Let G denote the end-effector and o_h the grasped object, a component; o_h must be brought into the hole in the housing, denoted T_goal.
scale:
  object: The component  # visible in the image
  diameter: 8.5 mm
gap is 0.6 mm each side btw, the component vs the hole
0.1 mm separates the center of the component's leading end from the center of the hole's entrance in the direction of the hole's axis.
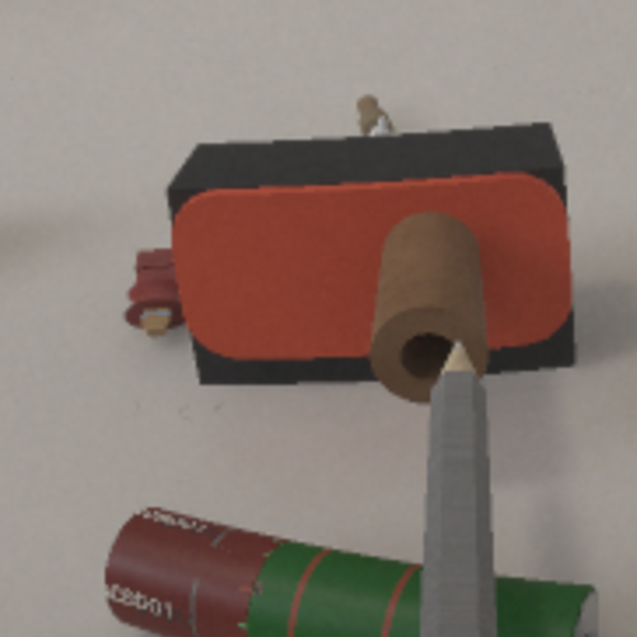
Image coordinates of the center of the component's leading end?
[458, 342]
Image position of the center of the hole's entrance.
[428, 357]
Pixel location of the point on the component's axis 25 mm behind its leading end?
[458, 421]
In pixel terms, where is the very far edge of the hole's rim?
[429, 380]
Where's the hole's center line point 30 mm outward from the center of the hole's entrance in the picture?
[426, 455]
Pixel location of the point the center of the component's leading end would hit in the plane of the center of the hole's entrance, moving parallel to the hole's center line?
[458, 341]
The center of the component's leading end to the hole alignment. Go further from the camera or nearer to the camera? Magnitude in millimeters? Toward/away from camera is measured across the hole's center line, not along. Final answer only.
3.1 mm further
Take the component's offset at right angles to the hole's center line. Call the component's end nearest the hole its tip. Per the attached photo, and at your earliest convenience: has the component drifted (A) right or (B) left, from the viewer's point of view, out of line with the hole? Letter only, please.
A
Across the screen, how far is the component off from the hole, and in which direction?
5.0 mm to the right
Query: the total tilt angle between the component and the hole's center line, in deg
0.9
